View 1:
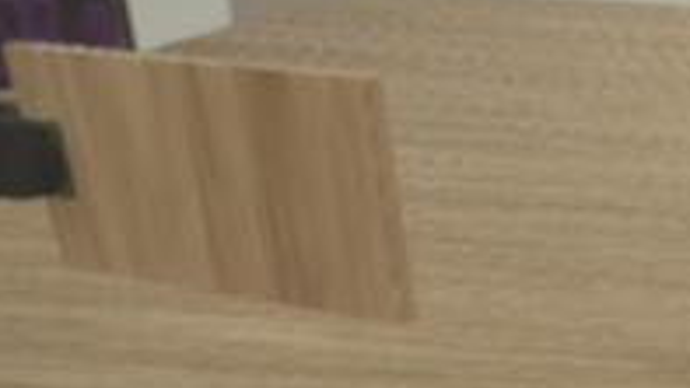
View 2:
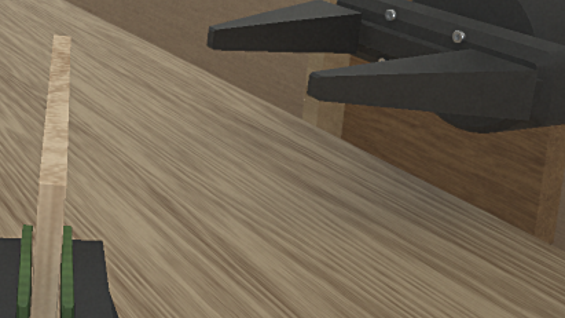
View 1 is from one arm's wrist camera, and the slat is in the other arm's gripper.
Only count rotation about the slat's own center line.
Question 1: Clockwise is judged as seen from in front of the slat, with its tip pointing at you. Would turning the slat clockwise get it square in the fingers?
yes

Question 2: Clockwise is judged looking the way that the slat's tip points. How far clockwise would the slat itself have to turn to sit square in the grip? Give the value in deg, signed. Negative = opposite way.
-2.5

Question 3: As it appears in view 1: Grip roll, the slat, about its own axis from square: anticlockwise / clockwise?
anticlockwise

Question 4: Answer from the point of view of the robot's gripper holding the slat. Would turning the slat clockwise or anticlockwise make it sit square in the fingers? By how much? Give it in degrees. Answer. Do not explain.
2.5° anticlockwise
